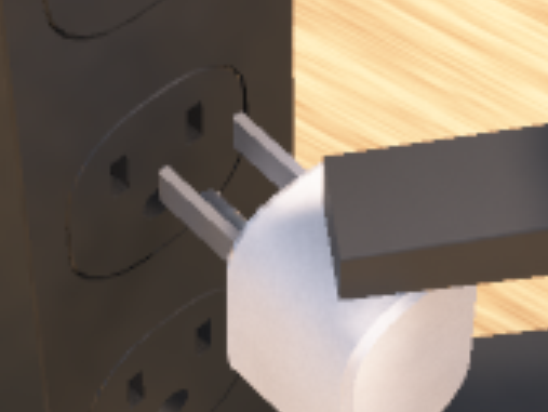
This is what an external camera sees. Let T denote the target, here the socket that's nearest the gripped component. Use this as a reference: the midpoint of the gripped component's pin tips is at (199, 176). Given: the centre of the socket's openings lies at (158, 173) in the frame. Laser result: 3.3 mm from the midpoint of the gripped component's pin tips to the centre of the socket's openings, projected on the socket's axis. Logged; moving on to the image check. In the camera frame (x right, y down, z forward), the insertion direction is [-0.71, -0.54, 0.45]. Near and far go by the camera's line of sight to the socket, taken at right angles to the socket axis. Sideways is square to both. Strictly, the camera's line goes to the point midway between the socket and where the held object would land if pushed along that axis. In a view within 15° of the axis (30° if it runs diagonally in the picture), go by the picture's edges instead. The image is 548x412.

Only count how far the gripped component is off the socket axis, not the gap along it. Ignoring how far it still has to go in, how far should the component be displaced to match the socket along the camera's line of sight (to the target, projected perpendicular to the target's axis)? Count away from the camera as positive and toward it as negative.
-3 mm

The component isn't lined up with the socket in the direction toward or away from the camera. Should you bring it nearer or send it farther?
Nearer

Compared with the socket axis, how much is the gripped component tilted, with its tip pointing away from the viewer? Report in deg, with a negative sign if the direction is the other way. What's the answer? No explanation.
-2

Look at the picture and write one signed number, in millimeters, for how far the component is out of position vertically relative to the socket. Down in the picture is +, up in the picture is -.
-3 mm

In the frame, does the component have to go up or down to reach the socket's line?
It has to go down in the frame.
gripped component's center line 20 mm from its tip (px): (301, 270)
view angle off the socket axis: 62°
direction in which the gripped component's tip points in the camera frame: [-0.71, -0.56, 0.43]
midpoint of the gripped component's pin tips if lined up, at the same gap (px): (175, 188)
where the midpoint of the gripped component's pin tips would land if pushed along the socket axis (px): (182, 161)
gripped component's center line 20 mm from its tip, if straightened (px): (301, 267)
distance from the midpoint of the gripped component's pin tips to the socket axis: 4 mm
